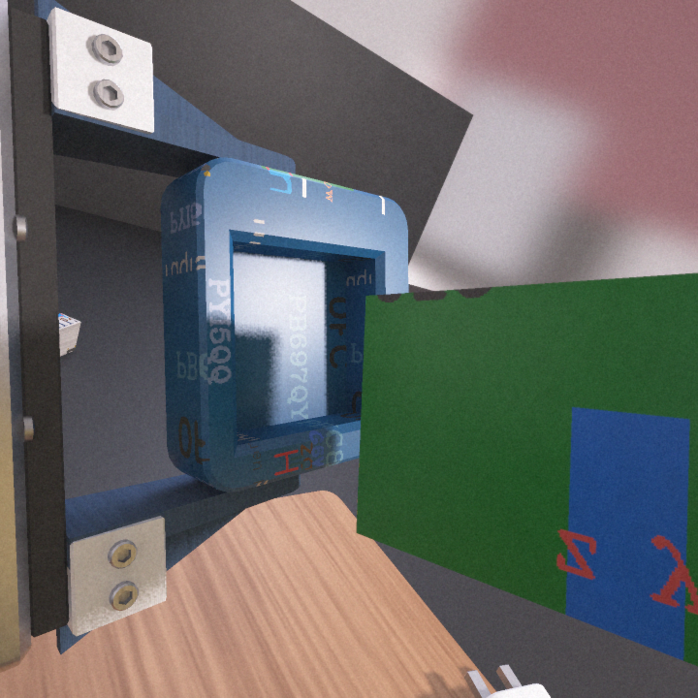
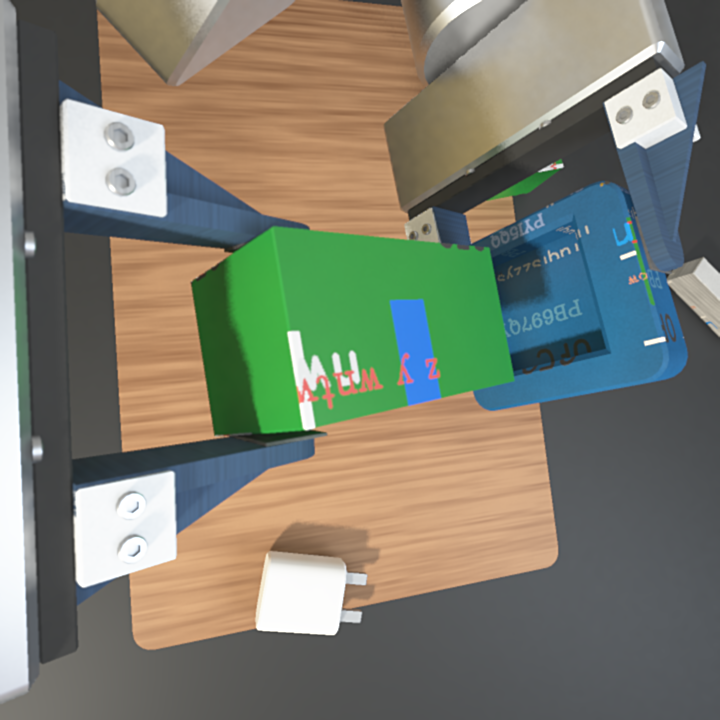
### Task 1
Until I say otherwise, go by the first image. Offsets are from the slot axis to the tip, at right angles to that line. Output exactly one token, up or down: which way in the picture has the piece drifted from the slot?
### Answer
down

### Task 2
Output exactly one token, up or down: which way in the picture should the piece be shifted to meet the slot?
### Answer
up

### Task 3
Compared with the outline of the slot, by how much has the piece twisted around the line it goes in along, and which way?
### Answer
Clockwise, 5°.

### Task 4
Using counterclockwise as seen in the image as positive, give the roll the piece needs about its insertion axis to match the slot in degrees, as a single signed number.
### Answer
5

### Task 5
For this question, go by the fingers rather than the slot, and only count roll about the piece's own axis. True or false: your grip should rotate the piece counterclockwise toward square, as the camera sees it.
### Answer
False

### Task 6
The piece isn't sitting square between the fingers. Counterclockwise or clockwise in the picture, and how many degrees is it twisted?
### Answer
Counterclockwise, 10°

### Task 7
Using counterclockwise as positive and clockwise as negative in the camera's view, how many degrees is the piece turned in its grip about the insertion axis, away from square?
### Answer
+10°

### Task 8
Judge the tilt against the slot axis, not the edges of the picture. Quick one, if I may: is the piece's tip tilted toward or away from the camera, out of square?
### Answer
Toward

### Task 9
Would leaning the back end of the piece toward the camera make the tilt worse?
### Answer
No

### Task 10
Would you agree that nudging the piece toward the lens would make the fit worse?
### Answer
No
